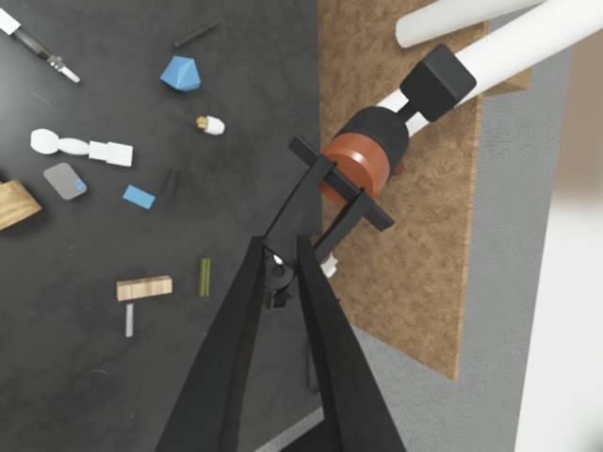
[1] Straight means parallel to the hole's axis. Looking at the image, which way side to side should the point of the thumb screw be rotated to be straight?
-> Left
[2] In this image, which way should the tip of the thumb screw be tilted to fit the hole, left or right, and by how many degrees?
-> Left, 14 degrees
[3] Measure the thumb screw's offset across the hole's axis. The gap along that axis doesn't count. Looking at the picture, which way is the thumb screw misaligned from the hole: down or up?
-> Up
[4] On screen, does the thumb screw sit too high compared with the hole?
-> Yes
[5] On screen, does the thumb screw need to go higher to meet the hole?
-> No
